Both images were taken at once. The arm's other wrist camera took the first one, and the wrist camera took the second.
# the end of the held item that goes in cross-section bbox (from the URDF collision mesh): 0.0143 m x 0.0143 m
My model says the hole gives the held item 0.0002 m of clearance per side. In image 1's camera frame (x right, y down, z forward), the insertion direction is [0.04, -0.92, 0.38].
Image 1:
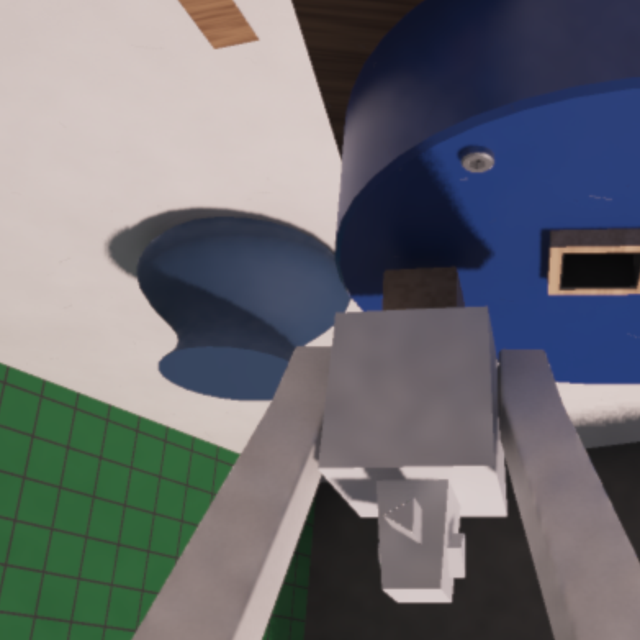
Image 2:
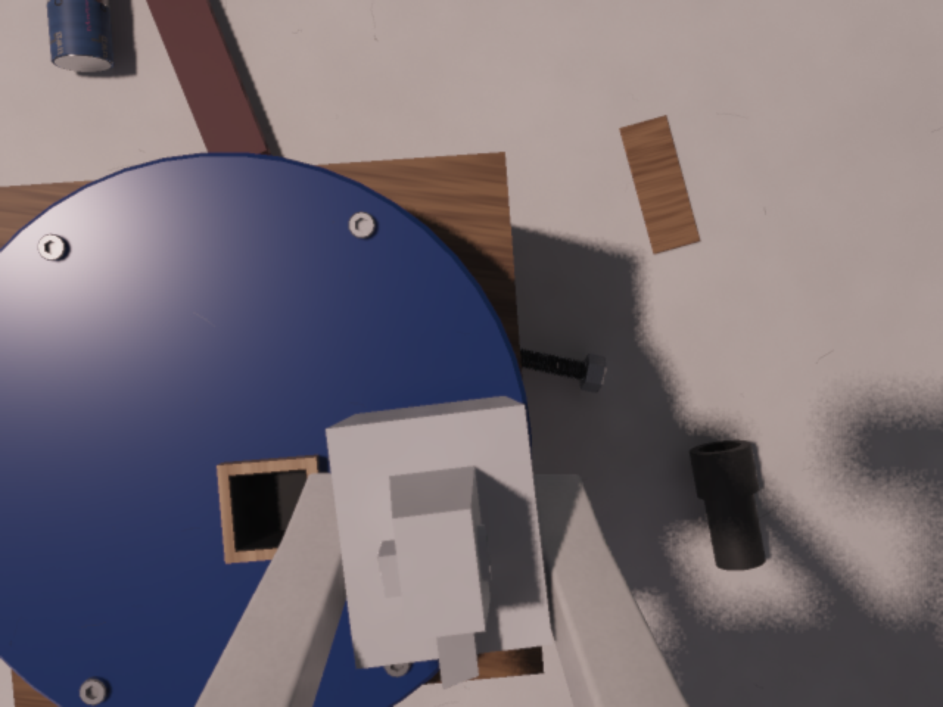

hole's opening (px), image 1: (600, 271)
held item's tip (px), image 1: (425, 284)
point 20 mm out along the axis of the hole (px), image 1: (604, 368)
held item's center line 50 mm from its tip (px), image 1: (419, 534)
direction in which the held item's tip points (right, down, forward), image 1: [0.02, -0.92, 0.39]
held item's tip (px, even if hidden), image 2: (441, 481)
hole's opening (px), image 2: (270, 510)
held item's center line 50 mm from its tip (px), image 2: (439, 551)
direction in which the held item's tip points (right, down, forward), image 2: [-0.02, -0.03, 1.00]
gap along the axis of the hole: 1 mm
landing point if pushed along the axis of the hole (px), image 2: (441, 480)
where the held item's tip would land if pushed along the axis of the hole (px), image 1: (425, 281)
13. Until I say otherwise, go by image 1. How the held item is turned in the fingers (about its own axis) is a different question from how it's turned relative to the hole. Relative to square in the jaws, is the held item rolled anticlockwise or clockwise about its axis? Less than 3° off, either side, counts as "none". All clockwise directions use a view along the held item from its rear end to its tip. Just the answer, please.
anticlockwise
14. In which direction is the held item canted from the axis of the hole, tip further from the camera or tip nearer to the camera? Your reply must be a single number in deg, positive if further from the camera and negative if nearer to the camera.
0
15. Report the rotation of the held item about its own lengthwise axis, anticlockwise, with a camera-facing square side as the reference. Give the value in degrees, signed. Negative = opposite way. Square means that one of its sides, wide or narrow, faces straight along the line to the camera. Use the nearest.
9
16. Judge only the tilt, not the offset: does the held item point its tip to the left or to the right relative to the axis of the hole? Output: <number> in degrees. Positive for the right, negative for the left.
-1
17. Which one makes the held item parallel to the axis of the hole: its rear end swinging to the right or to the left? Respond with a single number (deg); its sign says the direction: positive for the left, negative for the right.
1
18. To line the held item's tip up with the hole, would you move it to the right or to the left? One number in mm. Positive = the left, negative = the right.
-34
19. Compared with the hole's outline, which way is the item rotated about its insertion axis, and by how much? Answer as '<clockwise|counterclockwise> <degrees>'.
counterclockwise 2
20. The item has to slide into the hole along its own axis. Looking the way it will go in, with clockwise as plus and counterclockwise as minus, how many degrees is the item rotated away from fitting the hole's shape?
-2°
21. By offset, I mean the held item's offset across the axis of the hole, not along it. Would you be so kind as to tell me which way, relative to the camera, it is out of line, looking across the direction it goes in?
Away from the camera
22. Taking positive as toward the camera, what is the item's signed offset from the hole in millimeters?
-3 mm
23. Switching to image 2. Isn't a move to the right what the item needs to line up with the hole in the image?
No
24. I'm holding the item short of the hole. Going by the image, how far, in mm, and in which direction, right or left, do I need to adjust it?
34 mm, left
